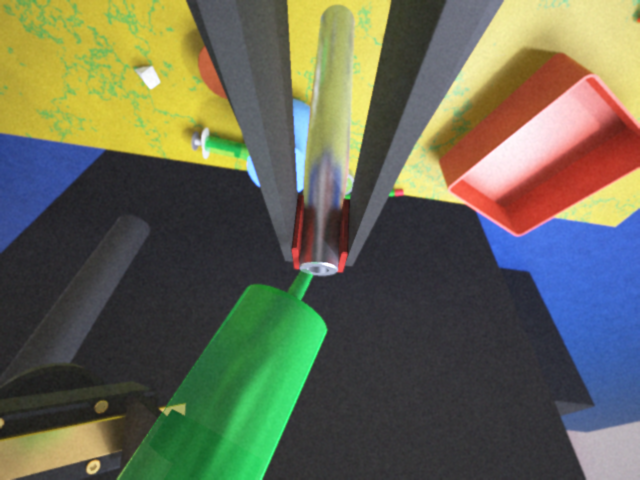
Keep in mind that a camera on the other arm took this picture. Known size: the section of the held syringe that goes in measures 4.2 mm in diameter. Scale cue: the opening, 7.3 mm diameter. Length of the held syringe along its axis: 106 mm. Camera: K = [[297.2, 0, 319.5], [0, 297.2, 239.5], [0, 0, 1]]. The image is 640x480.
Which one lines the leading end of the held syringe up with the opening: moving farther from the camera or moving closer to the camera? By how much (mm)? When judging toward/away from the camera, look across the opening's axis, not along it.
Farther, 17.2 mm

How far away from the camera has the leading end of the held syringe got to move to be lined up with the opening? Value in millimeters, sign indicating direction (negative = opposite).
17.2

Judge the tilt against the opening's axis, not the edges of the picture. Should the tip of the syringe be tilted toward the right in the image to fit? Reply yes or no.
no

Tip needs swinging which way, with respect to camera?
Toward the camera.

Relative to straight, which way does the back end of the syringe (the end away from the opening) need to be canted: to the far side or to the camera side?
Far side

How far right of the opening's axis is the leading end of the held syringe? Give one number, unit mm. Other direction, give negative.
-3.4
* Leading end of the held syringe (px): (306, 272)
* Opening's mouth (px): (318, 269)
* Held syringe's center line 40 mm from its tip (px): (221, 427)
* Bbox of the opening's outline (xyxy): [307, 266, 328, 273]
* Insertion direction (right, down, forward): [0.07, -0.91, 0.40]
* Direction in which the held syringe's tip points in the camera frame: [0.40, -0.71, 0.58]
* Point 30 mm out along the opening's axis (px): (310, 365)
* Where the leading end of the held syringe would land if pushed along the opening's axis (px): (309, 250)
